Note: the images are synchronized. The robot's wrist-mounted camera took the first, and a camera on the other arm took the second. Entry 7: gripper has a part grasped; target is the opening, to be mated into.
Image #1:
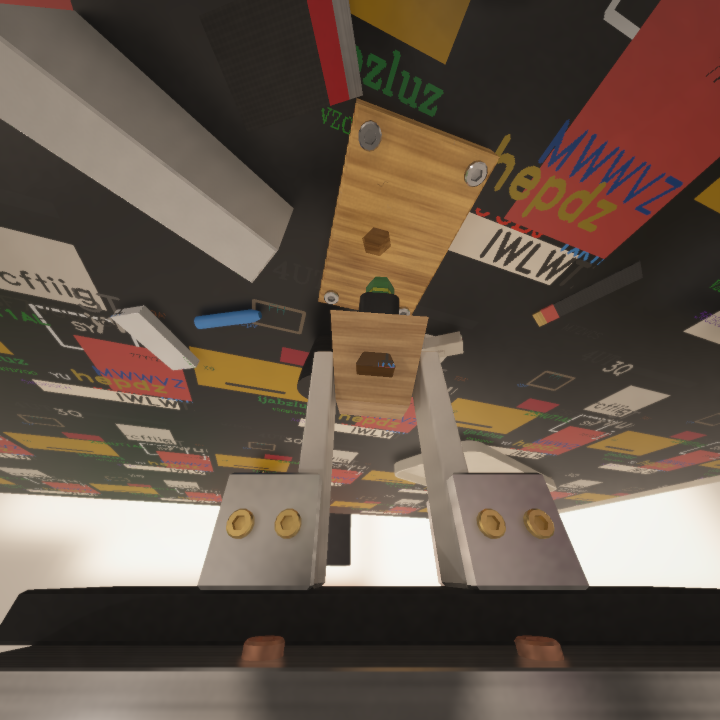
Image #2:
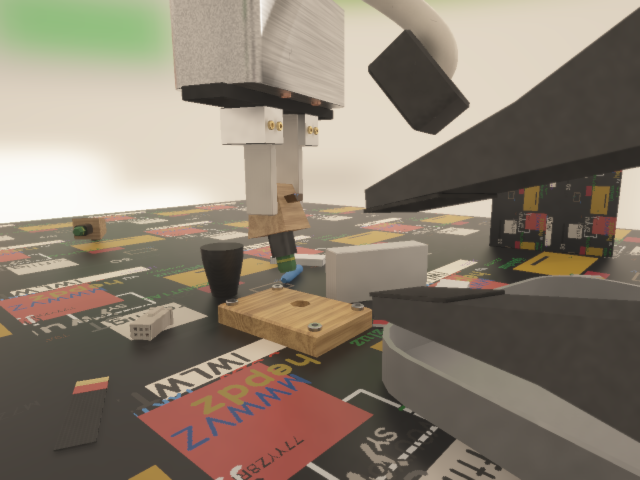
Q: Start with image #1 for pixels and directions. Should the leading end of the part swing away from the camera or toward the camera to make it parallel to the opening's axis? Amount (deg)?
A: away, 13.4°

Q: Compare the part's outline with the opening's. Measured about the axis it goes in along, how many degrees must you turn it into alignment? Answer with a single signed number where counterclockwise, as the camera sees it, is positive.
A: -15.2 degrees

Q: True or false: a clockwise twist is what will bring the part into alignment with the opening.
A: True

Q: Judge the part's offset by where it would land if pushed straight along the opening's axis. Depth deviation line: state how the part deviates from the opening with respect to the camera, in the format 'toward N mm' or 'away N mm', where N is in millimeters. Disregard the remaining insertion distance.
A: away 6.5 mm

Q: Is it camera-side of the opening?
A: No.

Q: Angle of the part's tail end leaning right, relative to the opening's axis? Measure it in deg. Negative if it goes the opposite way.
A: -7.5

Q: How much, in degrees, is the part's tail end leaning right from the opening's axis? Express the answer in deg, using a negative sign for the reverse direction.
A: -7.5
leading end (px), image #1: (380, 283)
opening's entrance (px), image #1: (376, 242)
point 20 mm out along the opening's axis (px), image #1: (379, 271)
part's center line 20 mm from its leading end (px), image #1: (377, 330)
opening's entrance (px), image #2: (300, 303)
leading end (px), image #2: (288, 271)
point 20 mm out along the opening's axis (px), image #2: (299, 268)
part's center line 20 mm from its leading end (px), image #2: (280, 235)
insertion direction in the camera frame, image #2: [0.01, 0.98, 0.19]
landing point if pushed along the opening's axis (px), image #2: (289, 302)
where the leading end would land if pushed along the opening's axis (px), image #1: (378, 258)

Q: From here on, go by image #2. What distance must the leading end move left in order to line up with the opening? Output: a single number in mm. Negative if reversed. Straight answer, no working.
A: -6.2

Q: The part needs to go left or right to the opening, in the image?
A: Right
